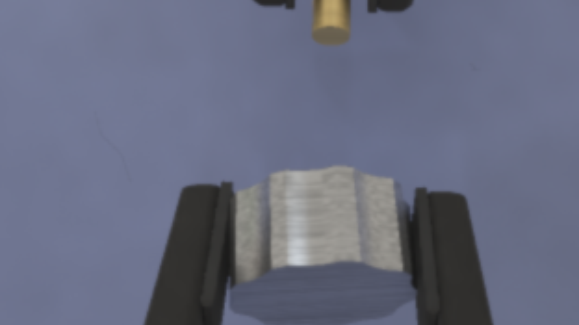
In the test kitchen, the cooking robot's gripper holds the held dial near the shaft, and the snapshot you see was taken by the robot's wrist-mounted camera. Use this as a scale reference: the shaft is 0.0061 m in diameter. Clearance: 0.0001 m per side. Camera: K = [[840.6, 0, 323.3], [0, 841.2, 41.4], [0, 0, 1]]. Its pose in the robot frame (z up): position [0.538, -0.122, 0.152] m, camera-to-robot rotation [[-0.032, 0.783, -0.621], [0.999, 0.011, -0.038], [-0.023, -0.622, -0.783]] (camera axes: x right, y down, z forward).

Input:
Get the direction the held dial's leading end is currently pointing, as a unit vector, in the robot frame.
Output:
[-1.00, -0.09, 0.04]
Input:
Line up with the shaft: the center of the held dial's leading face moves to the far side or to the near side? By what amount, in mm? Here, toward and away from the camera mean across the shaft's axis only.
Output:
4 mm to the near side
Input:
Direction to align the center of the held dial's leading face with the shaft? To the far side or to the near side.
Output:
near side
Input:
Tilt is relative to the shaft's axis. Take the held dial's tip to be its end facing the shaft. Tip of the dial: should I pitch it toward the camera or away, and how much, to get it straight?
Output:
Toward, 5.7°
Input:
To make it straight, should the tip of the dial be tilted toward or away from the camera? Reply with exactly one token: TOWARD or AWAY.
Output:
TOWARD
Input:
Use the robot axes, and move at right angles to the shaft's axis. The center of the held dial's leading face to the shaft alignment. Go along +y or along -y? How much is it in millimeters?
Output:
1 mm +y
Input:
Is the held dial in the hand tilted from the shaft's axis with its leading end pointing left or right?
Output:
left
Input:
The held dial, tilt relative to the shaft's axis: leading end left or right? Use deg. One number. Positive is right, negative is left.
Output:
-4.7
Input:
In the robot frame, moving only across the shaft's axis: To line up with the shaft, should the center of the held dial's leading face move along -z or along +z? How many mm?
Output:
4 mm +z
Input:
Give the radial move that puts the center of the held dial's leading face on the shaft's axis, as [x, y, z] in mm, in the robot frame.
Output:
[0.6, 1.2, 4.0]
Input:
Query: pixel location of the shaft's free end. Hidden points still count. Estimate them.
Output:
(330, 36)
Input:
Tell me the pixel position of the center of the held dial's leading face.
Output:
(318, 206)
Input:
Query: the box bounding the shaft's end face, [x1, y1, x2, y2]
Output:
[311, 26, 350, 45]
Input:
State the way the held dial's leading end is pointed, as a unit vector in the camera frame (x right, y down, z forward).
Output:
[-0.05, -0.81, 0.59]
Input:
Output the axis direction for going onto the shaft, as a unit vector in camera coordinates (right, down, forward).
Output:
[0.03, -0.86, 0.50]
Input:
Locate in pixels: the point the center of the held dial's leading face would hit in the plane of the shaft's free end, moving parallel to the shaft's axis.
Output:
(323, 48)
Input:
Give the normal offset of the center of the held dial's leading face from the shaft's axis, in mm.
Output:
4
